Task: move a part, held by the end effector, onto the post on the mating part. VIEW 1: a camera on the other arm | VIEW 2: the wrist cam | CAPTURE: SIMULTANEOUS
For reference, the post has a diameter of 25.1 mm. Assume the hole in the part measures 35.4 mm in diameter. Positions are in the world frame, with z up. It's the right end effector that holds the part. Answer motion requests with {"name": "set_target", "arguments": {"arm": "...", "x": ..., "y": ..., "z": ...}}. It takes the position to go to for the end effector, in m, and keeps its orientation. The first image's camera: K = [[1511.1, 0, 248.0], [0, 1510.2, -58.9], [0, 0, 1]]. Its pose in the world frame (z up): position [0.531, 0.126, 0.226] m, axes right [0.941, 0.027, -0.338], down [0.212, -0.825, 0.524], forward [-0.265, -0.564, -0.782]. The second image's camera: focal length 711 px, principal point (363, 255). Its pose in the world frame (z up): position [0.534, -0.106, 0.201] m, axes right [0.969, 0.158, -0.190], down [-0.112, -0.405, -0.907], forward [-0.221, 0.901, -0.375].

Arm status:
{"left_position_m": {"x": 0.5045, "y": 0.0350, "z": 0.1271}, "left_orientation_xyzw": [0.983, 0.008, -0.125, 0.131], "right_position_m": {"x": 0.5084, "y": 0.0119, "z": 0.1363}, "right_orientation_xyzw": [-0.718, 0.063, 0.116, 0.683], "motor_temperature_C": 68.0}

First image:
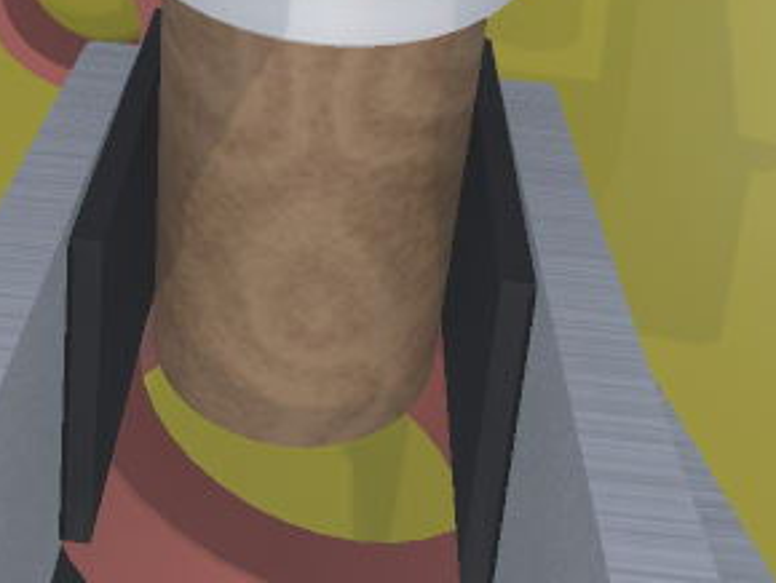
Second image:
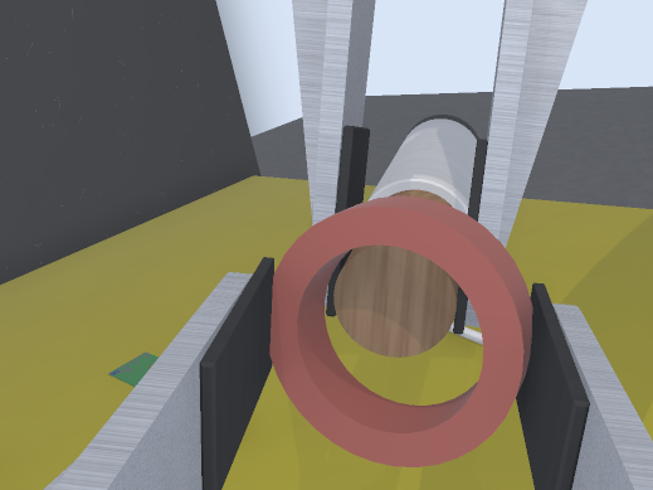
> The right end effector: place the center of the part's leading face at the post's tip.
{"name": "set_target", "arguments": {"arm": "right", "x": 0.5052, "y": 0.0182, "z": 0.1373}}
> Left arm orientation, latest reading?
[0.983, 0.008, -0.125, 0.131]
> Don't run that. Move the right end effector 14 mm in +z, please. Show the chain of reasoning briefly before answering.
Now at {"x": 0.5084, "y": 0.0119, "z": 0.1363}
Move by {"x": 0.0000, "y": 0.0000, "z": 0.0140}
x: 0.5084 + 0.0000 = 0.5084
y: 0.0119 + 0.0000 = 0.0119
z: 0.1363 + 0.0140 = 0.1503
Answer: {"name": "set_target", "arguments": {"arm": "right", "x": 0.5084, "y": 0.0119, "z": 0.1503}}
